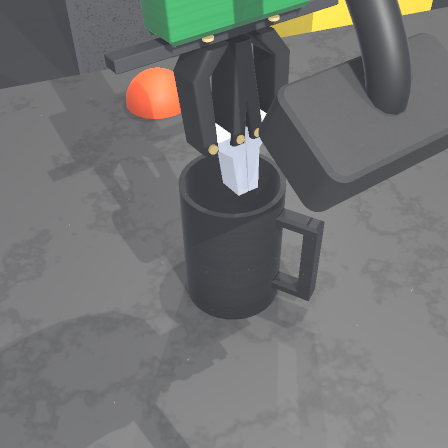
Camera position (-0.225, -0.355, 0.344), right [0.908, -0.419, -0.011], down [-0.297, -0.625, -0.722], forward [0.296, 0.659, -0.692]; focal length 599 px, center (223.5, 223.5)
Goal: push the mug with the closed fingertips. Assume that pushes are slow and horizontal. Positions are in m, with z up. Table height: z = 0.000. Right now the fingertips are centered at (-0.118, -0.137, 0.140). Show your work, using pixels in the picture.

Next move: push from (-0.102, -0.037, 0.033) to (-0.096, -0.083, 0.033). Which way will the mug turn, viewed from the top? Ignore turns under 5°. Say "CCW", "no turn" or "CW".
Center of mass: (240, 244)
Path: (200, 210) to (232, 246)
The line of the push goes through the center of mass.
That leaves almost no lever to turn it.
Answer: no turn
